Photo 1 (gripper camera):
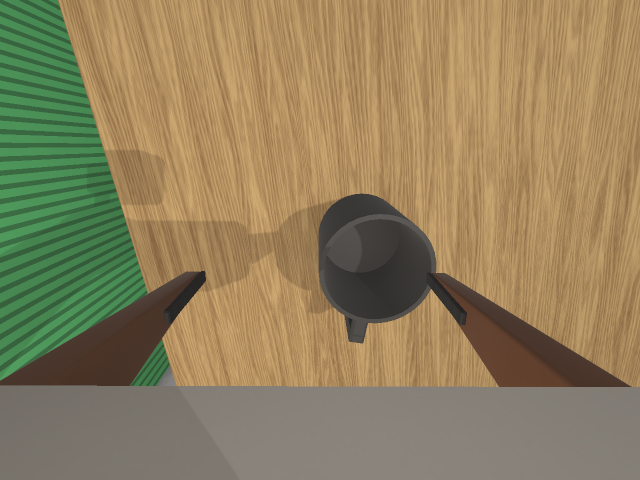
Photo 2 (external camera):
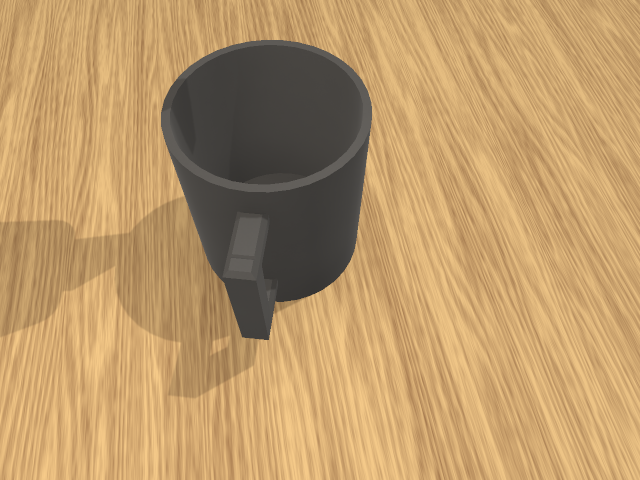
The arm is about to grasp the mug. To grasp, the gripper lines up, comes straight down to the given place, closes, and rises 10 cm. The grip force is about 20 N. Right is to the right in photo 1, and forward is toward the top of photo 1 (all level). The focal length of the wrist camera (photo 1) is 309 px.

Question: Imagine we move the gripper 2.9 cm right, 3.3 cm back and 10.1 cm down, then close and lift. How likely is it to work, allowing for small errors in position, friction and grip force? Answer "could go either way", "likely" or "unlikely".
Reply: unlikely
